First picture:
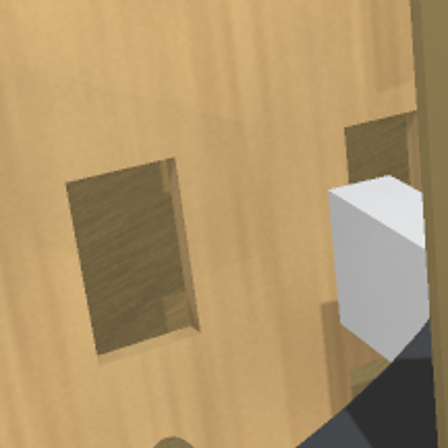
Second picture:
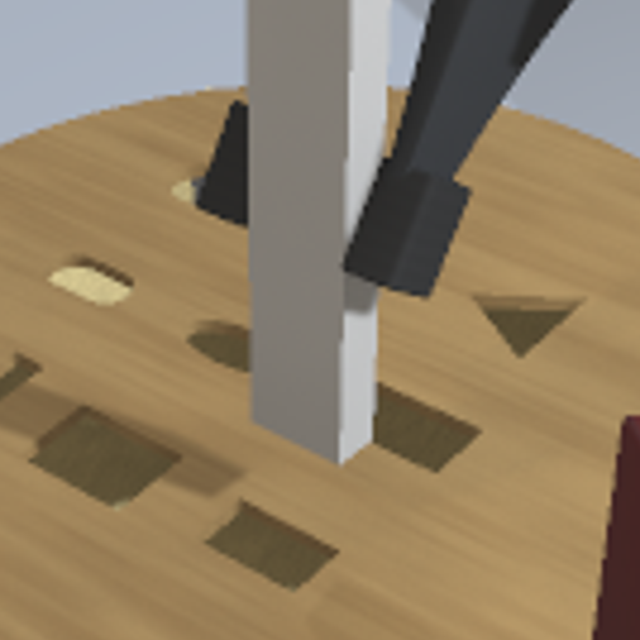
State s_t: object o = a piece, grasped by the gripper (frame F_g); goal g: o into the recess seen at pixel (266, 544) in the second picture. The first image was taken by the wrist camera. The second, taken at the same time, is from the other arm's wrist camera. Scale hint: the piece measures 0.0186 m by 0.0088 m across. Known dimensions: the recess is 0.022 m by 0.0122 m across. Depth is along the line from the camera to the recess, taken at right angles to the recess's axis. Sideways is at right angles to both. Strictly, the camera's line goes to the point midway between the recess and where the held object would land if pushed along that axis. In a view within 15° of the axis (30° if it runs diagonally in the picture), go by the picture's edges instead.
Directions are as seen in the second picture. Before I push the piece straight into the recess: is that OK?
Not yet. Tilt the piece's tail end 3 deg left and 3 deg to the near side, pivoting on its tip. Move the piece 0.86 cm left and 1.04 cm to the near side. Then guide it straight in.
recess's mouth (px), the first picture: (386, 191)
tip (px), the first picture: (364, 249)
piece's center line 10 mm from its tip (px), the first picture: (402, 274)
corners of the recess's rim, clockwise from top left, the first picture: (344, 127), (416, 109), (425, 250), (356, 272)
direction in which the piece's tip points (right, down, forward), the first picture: [-0.59, -0.32, 0.74]
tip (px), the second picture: (311, 431)
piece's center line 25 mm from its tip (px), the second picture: (313, 303)
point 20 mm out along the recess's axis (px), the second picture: (259, 455)
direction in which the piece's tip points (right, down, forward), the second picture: [0.05, 0.74, 0.67]
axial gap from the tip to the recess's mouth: 1.53 cm
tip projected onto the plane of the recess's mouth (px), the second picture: (314, 499)
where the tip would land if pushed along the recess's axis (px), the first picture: (305, 217)
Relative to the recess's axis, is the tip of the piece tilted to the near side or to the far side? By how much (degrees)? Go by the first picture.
3 deg to the far side
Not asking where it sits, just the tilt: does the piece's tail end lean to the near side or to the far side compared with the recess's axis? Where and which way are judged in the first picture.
near side
